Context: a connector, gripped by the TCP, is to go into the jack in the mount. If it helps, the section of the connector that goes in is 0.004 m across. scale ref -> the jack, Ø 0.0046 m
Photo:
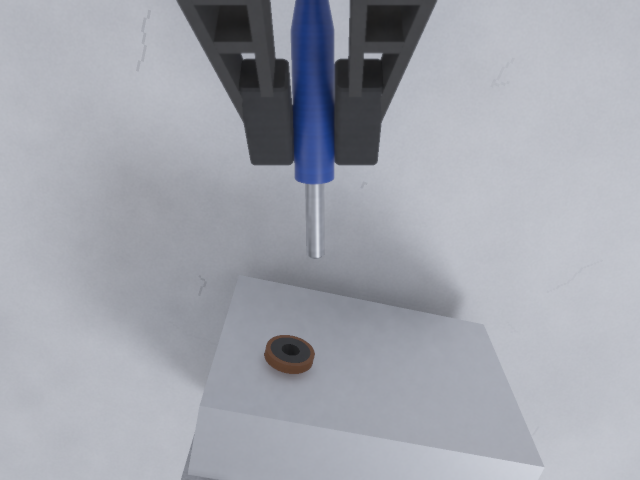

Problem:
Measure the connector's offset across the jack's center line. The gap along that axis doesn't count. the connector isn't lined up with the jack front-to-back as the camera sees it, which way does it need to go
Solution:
back, away from the camera
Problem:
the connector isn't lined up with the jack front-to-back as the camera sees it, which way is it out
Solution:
forward, toward the camera
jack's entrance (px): [290, 349]
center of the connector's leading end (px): [315, 255]
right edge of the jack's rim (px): [299, 352]
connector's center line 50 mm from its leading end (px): [312, 9]
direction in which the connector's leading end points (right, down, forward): [0.00, 0.90, 0.43]
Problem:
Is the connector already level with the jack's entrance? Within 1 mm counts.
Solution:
no
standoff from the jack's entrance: 28.8 mm
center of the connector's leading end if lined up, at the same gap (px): [315, 247]
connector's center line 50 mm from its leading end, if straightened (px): [374, 17]
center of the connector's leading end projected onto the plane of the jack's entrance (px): [289, 360]
